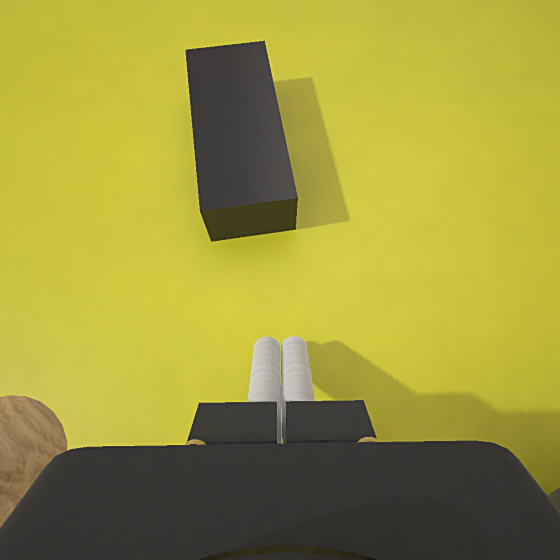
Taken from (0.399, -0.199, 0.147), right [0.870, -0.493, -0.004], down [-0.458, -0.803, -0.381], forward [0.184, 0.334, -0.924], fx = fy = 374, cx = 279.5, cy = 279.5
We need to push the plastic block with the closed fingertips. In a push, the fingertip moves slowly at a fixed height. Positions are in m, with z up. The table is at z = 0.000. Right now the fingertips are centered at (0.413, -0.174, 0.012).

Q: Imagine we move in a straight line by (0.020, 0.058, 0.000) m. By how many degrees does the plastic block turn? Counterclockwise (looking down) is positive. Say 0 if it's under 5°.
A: 0
